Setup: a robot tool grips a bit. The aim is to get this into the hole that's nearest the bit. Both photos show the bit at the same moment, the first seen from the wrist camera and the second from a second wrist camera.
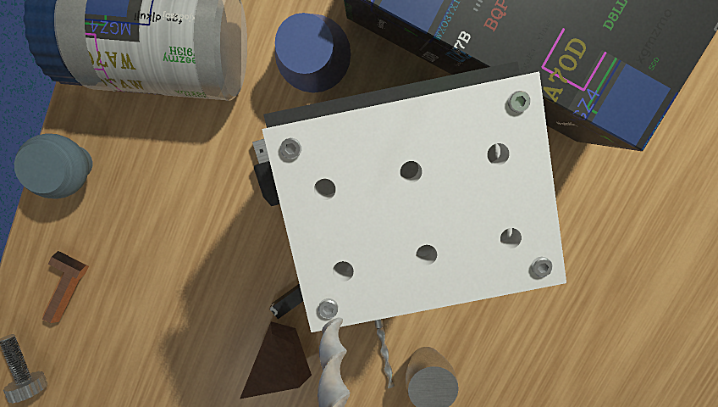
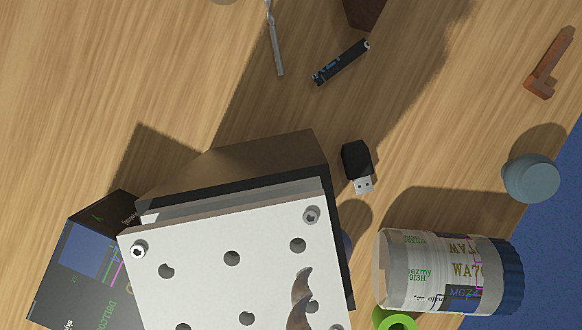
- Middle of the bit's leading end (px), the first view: [332, 325]
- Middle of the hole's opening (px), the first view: [343, 271]
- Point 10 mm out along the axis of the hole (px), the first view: [341, 287]
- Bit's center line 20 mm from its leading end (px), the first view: [333, 387]
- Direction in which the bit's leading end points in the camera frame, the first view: [-0.08, -0.19, 0.98]
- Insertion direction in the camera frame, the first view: [-0.01, -0.18, 0.98]
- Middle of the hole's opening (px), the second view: [297, 245]
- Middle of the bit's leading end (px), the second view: [304, 272]
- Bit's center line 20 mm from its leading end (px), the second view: [299, 324]
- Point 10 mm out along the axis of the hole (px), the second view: [298, 260]
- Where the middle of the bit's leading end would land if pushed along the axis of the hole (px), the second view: [301, 236]
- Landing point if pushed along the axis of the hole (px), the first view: [338, 282]
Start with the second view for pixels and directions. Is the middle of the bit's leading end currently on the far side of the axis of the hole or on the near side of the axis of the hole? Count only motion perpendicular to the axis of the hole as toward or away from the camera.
Near side
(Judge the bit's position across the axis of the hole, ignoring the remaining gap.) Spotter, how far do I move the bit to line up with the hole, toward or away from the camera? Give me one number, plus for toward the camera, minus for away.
-2.8 mm
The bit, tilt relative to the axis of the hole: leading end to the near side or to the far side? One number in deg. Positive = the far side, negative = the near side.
0
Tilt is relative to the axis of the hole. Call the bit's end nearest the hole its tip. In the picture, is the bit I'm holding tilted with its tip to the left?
No
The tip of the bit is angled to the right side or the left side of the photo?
It is angled to the right side.
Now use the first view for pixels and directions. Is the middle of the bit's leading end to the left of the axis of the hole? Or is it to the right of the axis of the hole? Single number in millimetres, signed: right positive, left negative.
-0.8
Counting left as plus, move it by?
-0.8 mm
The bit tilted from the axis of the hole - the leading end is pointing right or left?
Left
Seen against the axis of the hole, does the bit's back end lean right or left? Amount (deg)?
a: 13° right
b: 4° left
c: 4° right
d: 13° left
c
